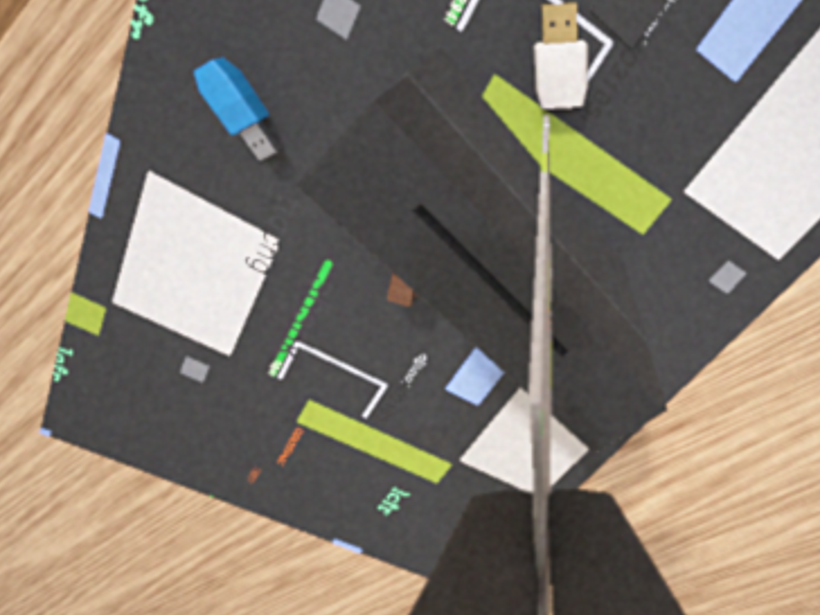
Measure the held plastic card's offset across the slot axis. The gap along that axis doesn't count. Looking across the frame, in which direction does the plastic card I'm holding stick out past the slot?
To the right.
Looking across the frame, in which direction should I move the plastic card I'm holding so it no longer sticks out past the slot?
To the left.
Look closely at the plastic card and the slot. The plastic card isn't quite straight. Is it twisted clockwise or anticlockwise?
clockwise
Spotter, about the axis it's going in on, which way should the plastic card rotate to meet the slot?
Counterclockwise
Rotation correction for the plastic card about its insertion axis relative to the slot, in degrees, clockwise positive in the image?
-39
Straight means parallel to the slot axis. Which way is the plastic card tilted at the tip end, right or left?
Right
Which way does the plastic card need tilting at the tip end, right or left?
Left
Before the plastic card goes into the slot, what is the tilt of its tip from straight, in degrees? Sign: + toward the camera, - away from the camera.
+3°
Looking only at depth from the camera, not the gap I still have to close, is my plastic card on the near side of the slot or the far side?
It's on the near side.
